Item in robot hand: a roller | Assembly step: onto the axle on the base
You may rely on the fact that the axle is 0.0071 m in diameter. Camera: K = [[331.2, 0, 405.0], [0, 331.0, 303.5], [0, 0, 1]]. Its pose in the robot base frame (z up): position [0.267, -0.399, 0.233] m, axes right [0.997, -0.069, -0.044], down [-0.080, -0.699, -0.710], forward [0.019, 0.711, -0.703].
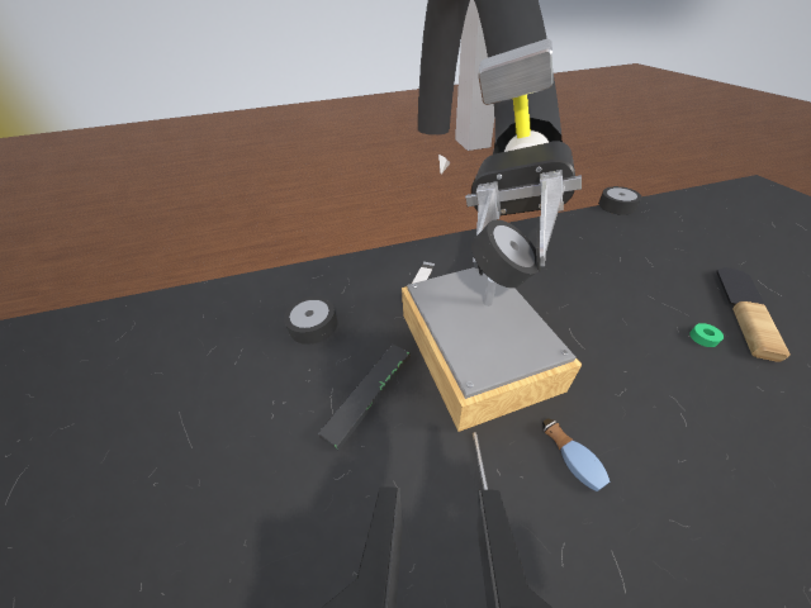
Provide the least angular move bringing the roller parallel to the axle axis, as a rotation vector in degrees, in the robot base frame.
[-11, -30, 0]

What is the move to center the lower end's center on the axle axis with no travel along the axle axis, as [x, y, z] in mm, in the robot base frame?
[0.8, 4.7, 0.0]

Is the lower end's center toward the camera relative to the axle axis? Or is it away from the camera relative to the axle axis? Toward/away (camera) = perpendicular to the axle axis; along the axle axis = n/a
Toward

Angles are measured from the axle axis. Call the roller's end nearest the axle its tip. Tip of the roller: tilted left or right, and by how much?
Left by 32°

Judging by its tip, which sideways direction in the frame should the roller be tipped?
Right
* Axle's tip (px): [492, 278]
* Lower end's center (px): [497, 261]
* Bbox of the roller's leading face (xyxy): [470, 236, 521, 288]
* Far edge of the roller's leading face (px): [500, 243]
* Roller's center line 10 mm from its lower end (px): [506, 252]
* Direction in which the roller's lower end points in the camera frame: [-0.48, 0.51, 0.72]
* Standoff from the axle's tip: 20.1 mm
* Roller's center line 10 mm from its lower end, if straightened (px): [499, 249]
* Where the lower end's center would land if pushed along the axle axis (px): [492, 283]
